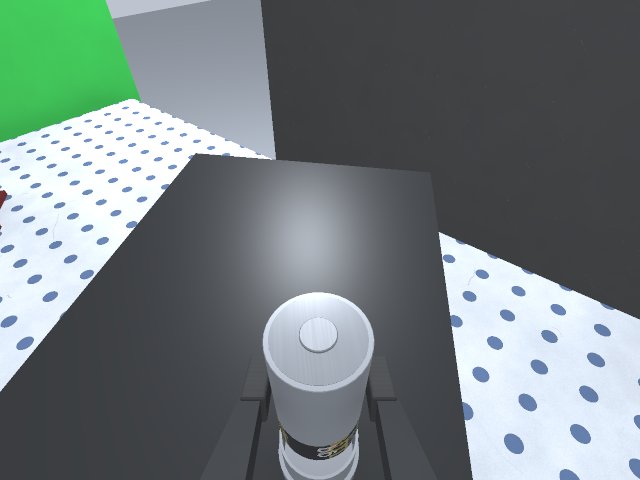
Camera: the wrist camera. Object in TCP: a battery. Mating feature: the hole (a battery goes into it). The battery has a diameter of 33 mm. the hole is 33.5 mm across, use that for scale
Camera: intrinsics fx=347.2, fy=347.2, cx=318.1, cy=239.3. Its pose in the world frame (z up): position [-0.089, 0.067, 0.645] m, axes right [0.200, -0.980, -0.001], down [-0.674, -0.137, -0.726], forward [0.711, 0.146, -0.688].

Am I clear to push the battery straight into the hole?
Yes. It's lined up and straight, so guide it straight in.
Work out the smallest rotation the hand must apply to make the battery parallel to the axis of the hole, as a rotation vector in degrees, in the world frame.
[0, 0, 0]
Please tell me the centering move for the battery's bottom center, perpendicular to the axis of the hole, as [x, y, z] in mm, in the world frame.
[-0.2, 0.0, 0.0]
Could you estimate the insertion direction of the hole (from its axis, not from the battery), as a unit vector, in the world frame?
[0.00, 0.00, -1.00]
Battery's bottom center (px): [318, 415]
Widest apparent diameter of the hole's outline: 80 px
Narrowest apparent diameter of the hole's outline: 73 px
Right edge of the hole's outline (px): [355, 432]
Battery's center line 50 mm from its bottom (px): [318, 354]
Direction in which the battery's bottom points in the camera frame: [0.00, 0.73, 0.68]
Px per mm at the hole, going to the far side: 2.4
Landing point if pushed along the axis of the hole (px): [318, 432]
